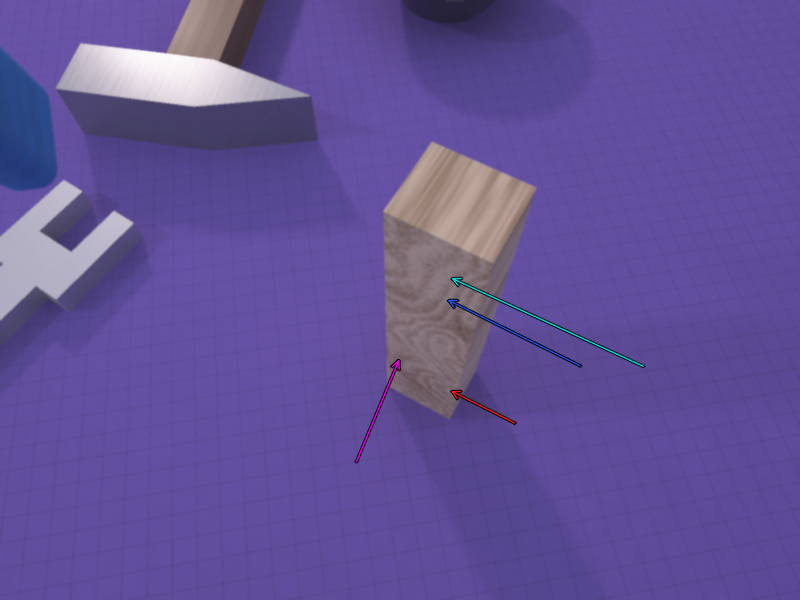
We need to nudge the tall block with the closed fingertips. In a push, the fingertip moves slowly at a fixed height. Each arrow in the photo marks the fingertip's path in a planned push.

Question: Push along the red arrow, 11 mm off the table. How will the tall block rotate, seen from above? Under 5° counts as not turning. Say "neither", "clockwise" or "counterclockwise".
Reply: clockwise
